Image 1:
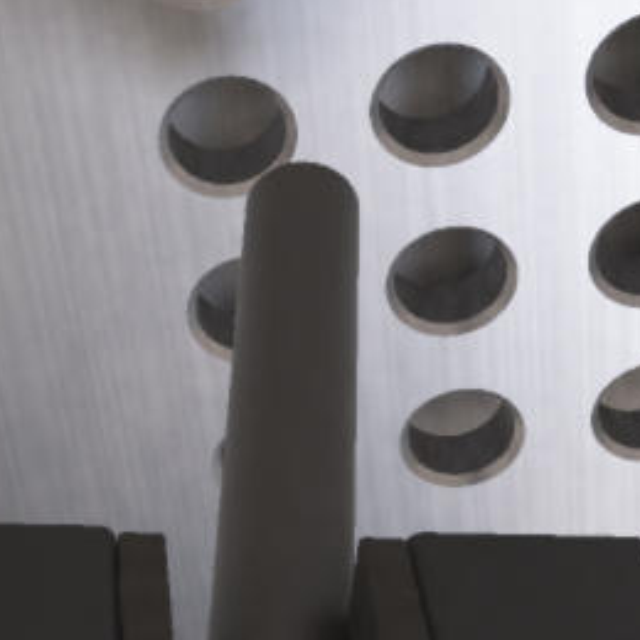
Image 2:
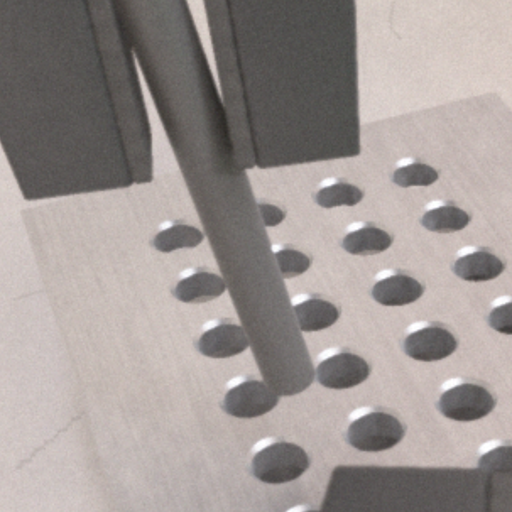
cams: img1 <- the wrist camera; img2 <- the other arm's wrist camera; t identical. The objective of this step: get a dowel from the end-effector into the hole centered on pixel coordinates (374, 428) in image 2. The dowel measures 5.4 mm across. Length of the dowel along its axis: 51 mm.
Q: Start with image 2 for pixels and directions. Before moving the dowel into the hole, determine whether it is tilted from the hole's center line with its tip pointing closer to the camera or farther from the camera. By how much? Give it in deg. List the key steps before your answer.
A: If it were straight, the dowel would be seen about 48° from end-on
It's seen about 46° from end-on
Its back end leans 48 - 46 = 2° closer to the camera, so its tip points farther from the camera
Answer: Farther, 2°
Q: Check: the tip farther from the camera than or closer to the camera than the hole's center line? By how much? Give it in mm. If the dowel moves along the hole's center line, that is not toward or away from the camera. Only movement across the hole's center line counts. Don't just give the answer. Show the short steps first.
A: Image 2: tip at (291, 382), hole at (374, 428)
Image 1: tip at (302, 201), hole at (440, 106)
Let g be the gap along the axis, d the offset away from image 2's camera, and s the offset to the right in image 2
s ≈ -7.9 mm
In image 2 it looks 5.9 mm out along the axis: 0.71 g + 0.71 d + 0.03 s = 5.9
In image 1 it looks 2.3 mm out along the axis: 0.51 g - 0.79 d + 0.34 s = 2.3
Solving: g = 9.1 mm, d = -0.4 mm
Answer: Closer, 0.4 mm
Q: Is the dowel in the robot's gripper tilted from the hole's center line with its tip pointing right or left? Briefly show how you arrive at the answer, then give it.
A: Tip at (291, 382)
30 mm back along its center line: (205, 149)
If it were straight, that would be at (245, 135)
The difference has a component of 40.9 px left
At about 11.56 px/mm, that's 40.9 / 11.56 = 3.5 mm
Its back end leans asin(3.5 / 30) = 7° that way, so its tip points right
Answer: Right
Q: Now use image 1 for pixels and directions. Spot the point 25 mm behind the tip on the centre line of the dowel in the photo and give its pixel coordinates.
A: (284, 552)
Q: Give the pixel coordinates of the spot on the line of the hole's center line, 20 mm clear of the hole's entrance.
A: (505, 330)
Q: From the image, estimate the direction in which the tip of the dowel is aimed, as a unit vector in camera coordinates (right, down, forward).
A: [0.10, -0.65, 0.76]
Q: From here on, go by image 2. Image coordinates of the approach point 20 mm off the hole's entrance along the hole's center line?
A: (355, 288)
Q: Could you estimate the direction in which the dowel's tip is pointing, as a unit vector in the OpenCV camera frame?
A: [0.11, 0.65, 0.75]
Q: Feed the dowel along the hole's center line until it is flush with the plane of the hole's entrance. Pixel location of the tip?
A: (303, 442)
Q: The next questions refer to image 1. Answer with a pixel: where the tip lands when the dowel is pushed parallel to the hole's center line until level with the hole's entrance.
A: (286, 107)
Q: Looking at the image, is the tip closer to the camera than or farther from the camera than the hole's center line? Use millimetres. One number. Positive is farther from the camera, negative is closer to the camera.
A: -2.2
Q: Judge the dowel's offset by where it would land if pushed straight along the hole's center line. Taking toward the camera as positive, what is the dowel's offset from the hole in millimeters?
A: 2.2 mm
